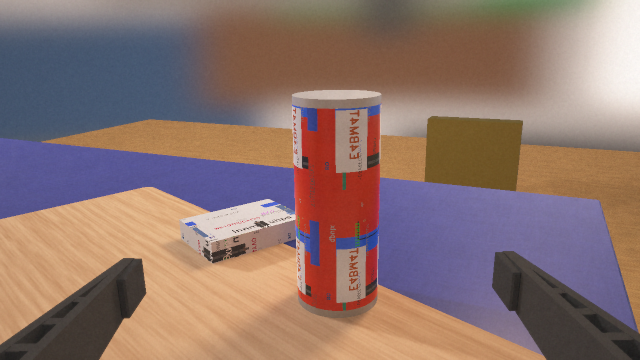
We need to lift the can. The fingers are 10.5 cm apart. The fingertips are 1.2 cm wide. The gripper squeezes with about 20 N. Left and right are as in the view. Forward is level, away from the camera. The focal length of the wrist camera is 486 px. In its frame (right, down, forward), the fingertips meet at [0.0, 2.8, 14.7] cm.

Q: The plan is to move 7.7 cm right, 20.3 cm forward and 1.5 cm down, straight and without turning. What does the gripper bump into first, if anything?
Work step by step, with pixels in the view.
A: Path of the gripper's tip: [319, 272] to [427, 158]
Height above the table: 9.8 cm to 8.3 cm
After 14.5 cm, a finger hits the can at [316, 170].
Answer: The can

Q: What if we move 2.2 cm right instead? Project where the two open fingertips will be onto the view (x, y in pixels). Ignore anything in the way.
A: [218, 274] and [566, 268]

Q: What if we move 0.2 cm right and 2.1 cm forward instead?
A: [173, 246] and [478, 241]

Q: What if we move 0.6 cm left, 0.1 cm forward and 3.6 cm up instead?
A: [109, 159] and [481, 153]

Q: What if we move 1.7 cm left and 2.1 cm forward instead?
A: [116, 247] and [421, 242]

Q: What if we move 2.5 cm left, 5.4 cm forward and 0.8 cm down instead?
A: [131, 232] and [386, 228]
